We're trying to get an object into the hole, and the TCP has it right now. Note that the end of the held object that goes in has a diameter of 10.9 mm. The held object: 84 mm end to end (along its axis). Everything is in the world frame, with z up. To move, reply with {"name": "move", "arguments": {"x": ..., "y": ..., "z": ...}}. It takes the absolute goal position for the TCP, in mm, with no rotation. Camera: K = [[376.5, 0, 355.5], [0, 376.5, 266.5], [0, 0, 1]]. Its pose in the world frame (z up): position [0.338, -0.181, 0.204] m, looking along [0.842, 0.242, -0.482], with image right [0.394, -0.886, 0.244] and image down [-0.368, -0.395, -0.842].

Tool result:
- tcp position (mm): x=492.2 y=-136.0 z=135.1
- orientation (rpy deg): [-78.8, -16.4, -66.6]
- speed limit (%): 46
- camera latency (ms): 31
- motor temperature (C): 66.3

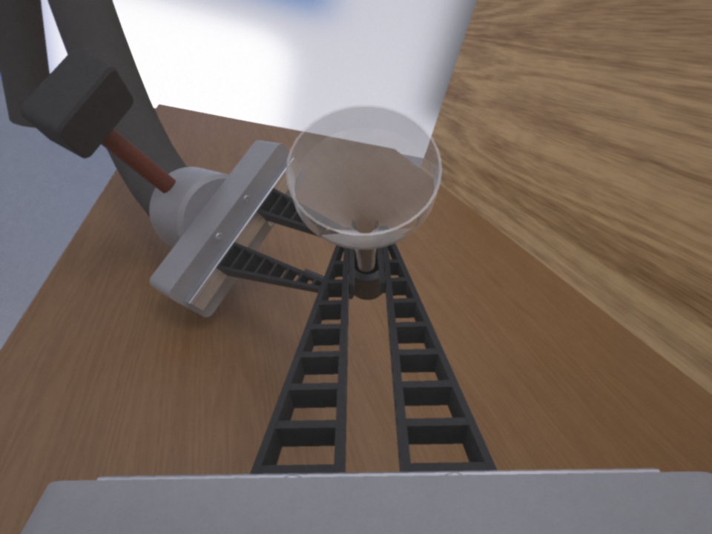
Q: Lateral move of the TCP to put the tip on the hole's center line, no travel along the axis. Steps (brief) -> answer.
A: Now at x=492.2 y=-136.0 z=135.1
Move by x=1.9 y=0.7 z=1.8
x: 492.2 + 1.9 = 494.1
y: -136.0 + 0.7 = -135.3
z: 135.1 + 1.8 = 136.9
Final answer: {"name": "move", "arguments": {"x": 494.1, "y": -135.3, "z": 136.9}}
